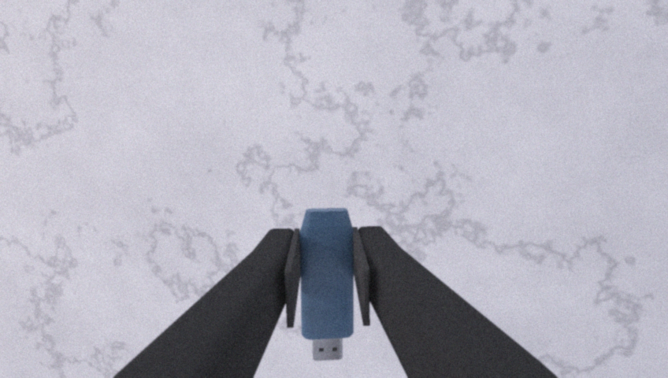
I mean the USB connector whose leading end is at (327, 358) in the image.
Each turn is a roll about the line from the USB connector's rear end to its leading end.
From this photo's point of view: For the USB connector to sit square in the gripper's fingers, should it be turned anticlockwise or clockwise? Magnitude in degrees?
Clockwise, 5°
